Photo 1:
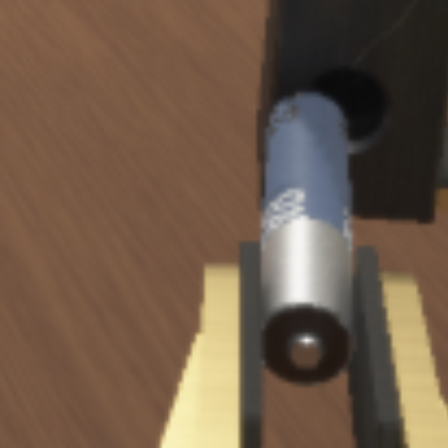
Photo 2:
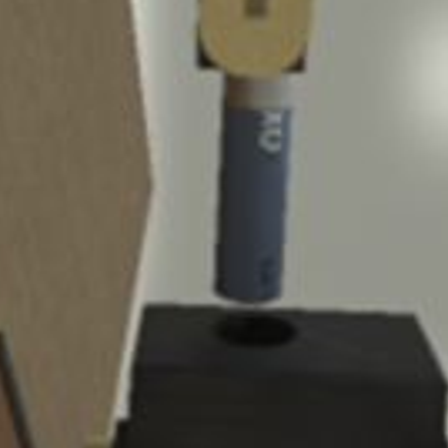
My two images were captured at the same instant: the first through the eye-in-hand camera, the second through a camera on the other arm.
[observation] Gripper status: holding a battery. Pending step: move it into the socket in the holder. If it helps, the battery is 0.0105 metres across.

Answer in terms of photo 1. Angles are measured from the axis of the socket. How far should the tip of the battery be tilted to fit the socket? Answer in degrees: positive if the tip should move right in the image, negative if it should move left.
-3°
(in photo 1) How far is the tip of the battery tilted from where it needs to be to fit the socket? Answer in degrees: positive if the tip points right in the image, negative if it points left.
+3°
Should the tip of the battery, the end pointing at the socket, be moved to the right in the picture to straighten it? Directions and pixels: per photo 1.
No
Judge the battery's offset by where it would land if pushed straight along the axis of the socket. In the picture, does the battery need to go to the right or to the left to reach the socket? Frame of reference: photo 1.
It needs to go to the right.
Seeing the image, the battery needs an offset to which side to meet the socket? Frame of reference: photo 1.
The right
